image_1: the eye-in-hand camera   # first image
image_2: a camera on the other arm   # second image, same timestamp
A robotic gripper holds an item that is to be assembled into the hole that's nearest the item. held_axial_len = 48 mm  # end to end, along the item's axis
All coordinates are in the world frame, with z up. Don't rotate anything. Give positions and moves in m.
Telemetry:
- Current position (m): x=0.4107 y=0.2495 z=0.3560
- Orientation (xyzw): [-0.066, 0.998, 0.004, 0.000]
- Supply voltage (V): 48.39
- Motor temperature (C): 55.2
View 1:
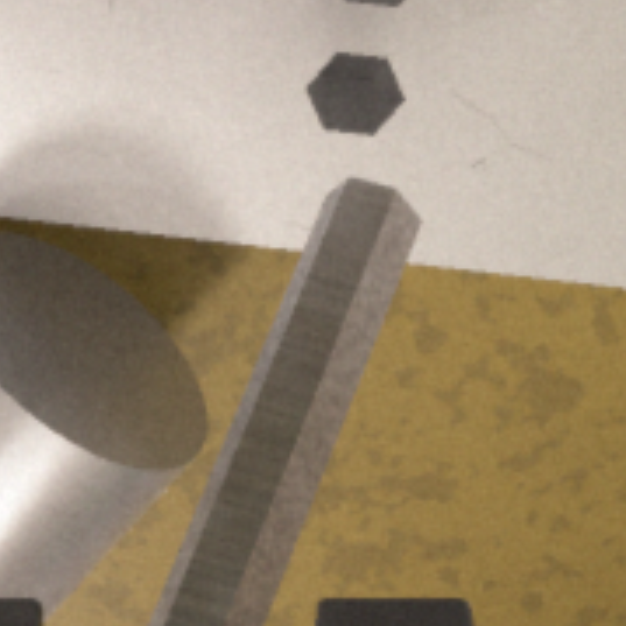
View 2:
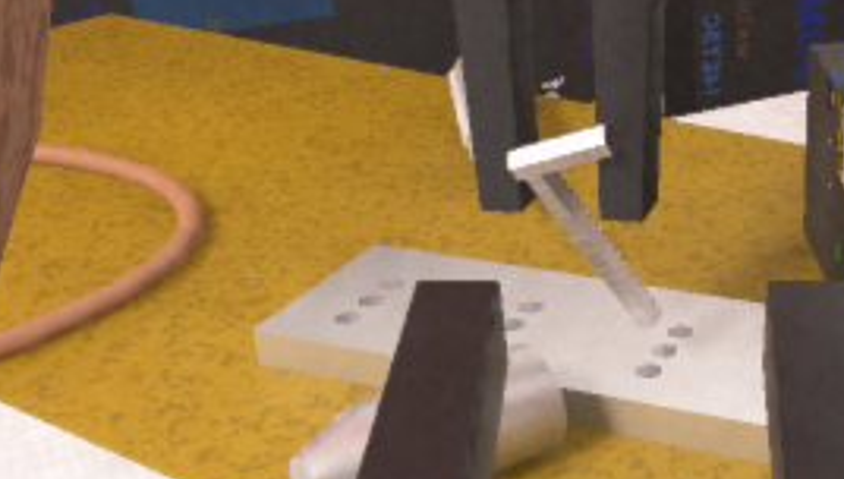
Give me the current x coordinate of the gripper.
0.4107
